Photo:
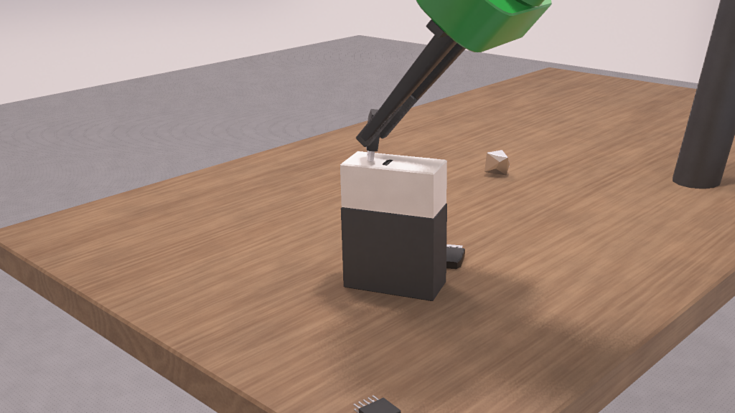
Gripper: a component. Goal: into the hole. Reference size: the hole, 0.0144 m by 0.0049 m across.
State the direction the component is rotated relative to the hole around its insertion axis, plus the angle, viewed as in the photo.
counterclockwise, 25°
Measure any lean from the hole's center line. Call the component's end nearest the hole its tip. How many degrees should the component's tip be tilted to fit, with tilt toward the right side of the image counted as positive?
8°
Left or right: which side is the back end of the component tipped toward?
Right
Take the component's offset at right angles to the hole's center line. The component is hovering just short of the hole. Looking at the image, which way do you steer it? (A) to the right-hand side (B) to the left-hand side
A
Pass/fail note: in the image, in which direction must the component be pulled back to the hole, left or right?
Right
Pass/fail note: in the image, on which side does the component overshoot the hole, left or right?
Left
